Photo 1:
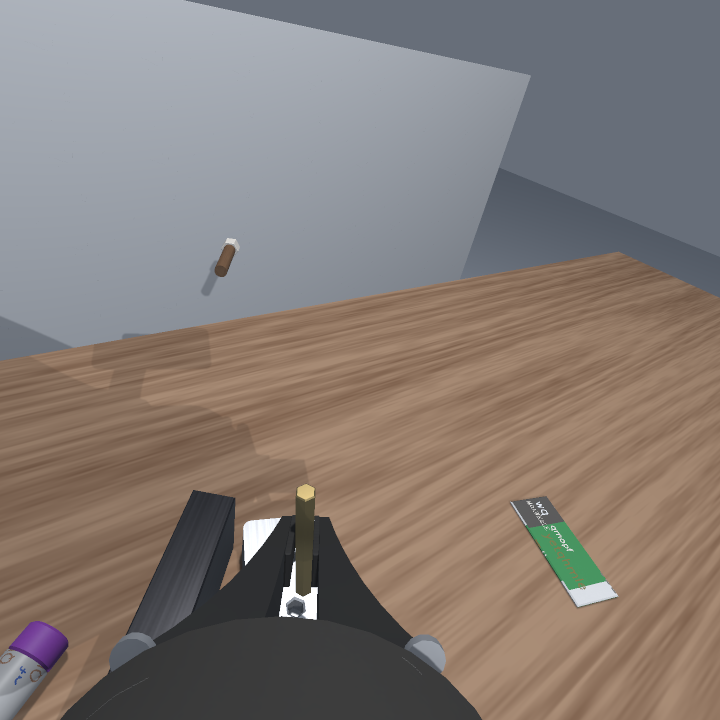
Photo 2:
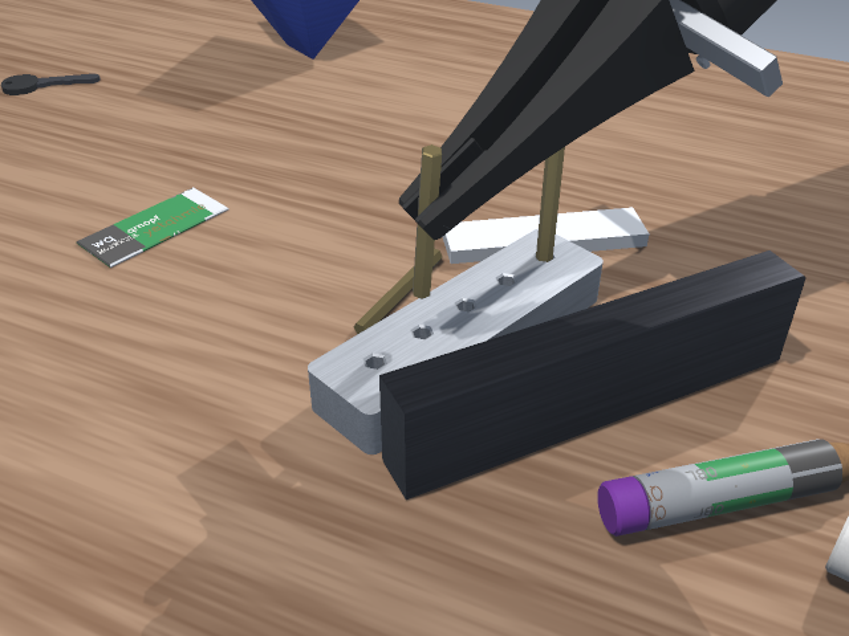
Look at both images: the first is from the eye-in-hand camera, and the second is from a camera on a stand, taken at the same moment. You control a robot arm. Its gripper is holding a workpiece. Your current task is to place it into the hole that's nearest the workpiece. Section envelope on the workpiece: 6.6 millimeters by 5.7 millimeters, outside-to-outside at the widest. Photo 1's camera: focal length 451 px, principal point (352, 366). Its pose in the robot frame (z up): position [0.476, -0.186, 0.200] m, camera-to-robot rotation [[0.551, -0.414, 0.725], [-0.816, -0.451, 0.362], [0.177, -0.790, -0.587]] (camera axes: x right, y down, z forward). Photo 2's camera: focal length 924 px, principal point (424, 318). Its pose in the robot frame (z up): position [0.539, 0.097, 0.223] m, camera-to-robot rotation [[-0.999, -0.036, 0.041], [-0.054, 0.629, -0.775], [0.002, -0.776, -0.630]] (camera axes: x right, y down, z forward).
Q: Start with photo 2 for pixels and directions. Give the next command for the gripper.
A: Tilt the workpiece's upper end 3° left and 5° away from the camera, pivoting on its tip. Twist it 12° counterclockwise, as seen from its upper end. Move the workpiece 1 mm toward the camera. Then slide it straight in.
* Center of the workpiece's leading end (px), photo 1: (303, 588)
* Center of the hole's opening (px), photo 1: (295, 607)
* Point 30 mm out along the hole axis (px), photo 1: (304, 566)
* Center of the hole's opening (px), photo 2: (422, 331)
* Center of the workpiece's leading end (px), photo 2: (421, 293)
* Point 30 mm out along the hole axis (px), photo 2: (422, 261)
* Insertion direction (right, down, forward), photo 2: [0.00, 0.78, 0.63]
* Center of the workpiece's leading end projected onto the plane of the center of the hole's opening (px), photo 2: (421, 329)
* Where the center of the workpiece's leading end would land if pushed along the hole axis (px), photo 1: (298, 608)

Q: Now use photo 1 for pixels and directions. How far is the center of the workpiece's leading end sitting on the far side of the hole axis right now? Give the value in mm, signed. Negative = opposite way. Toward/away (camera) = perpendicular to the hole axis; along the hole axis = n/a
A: 0
